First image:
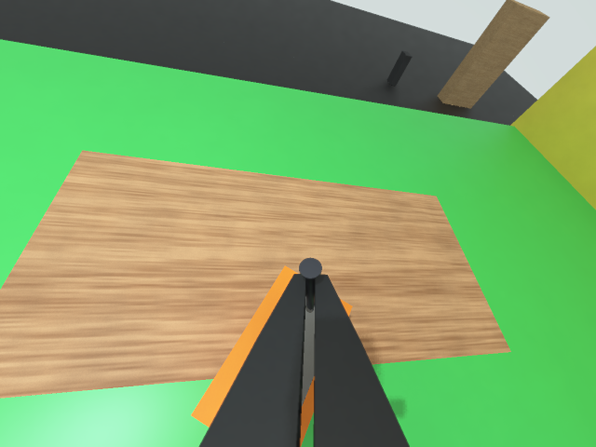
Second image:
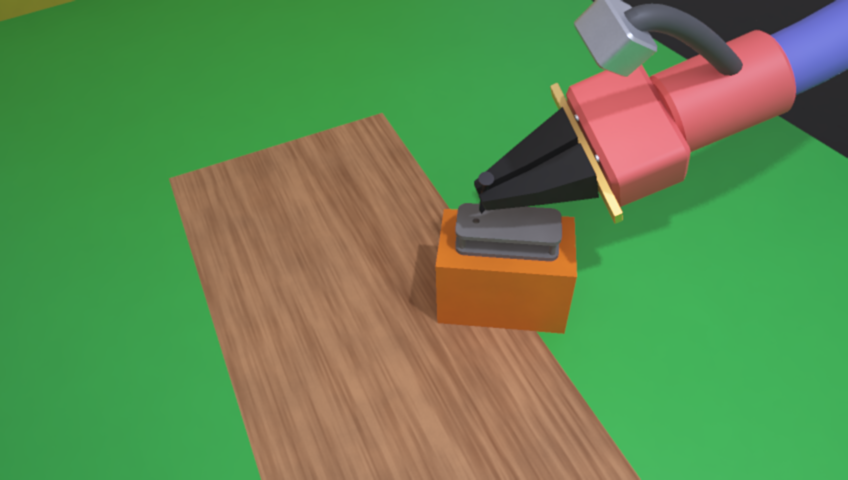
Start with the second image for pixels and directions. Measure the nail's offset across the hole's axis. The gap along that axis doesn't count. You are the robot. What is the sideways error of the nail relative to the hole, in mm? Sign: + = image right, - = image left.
+3.8 mm
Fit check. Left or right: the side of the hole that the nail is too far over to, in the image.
Right
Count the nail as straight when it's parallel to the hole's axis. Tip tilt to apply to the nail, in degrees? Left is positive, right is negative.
-2°
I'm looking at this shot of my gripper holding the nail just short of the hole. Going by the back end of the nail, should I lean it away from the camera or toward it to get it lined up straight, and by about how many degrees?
Away from the camera, 17°
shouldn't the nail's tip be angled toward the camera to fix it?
yes
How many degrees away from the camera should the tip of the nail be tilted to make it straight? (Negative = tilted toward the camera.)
-17°
